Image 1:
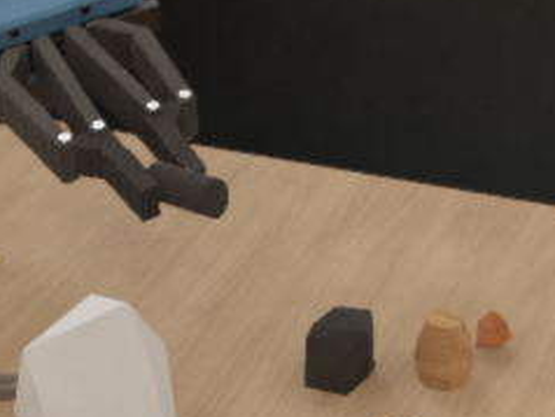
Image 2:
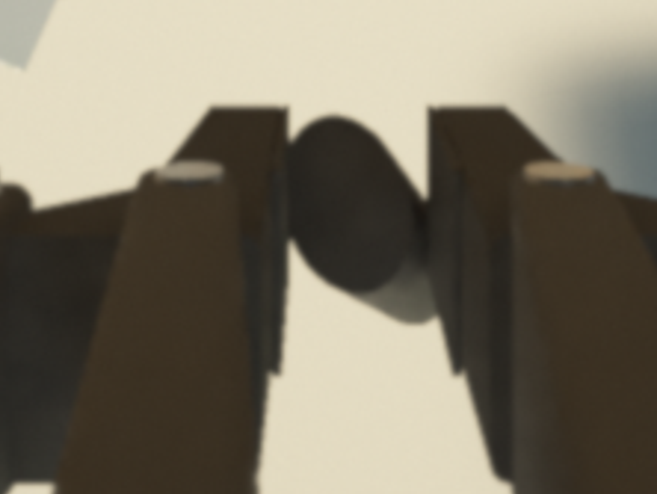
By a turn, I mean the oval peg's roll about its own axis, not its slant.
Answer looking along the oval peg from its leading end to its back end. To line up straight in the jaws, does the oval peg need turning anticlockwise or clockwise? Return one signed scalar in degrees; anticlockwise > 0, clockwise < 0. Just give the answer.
18
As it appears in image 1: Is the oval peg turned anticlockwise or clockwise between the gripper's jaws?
clockwise
